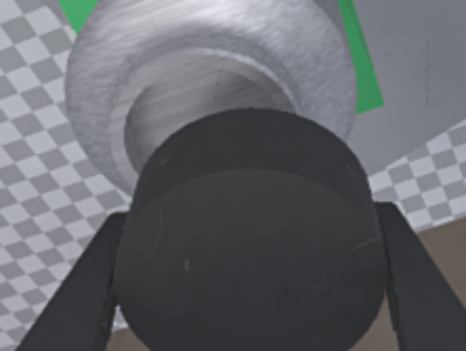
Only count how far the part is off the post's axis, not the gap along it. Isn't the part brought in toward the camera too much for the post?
No
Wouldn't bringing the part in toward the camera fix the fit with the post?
Yes
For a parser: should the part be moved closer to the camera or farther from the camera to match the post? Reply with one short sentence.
It should be moved closer to the camera.
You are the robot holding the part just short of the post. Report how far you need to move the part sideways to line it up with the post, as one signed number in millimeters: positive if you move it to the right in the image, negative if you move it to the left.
-11.8 mm
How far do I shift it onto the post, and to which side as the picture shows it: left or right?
11.8 mm to the left
